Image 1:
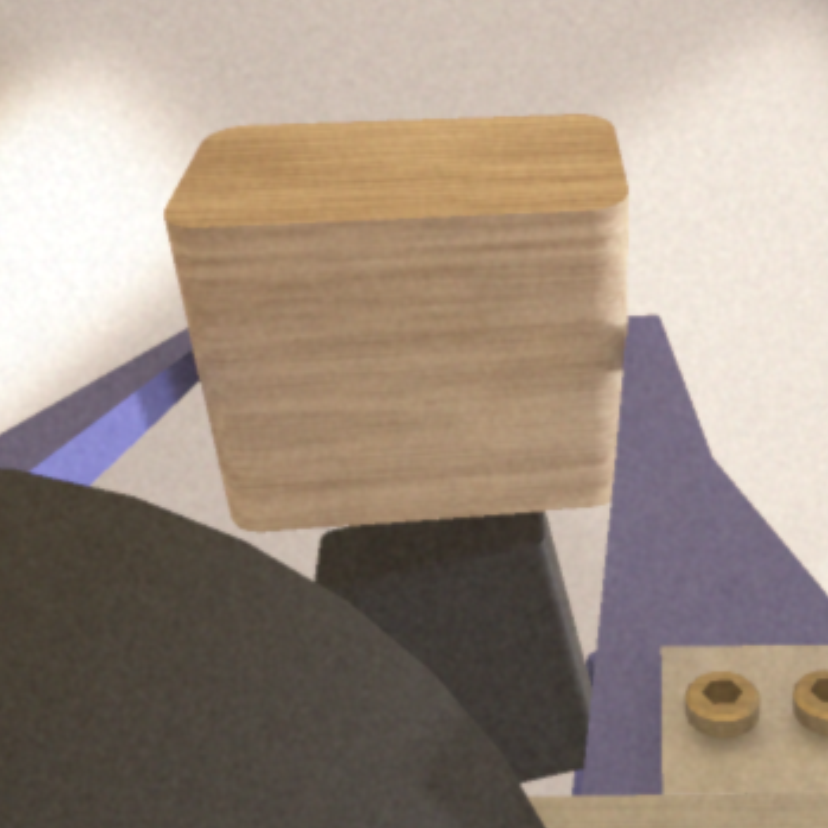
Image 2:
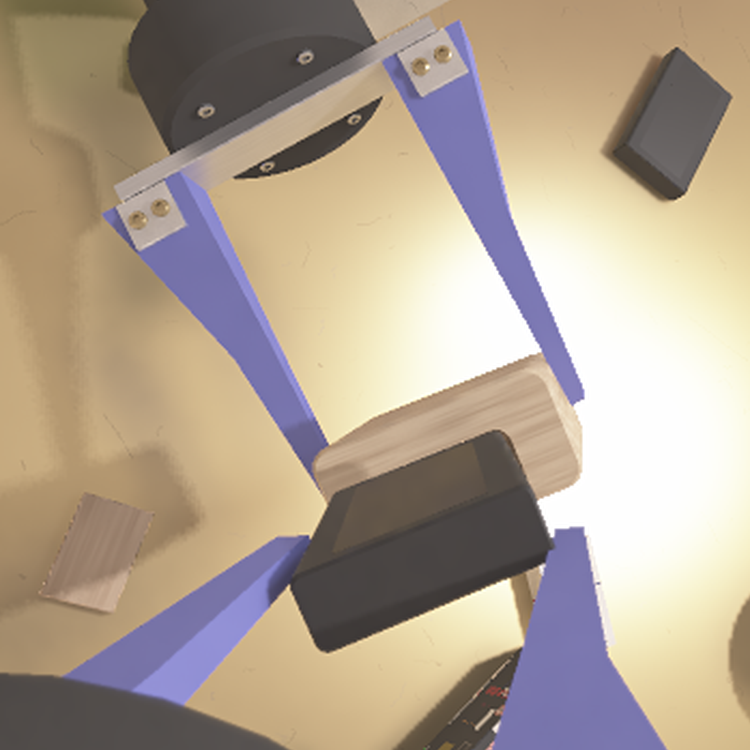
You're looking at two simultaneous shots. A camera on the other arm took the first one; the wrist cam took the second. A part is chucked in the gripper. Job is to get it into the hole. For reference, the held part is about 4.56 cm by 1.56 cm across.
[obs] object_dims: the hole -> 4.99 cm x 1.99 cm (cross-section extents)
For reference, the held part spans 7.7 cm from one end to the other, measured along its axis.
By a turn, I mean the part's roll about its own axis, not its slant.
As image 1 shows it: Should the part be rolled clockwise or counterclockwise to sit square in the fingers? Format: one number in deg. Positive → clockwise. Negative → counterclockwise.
-18

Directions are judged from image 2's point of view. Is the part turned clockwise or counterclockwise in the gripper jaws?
counterclockwise

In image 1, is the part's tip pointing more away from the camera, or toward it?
toward

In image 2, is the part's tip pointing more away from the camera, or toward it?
away

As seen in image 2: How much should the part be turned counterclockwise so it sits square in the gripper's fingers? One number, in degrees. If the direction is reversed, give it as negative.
-18

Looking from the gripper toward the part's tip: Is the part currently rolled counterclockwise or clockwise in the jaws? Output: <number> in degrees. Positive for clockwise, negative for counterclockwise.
-18
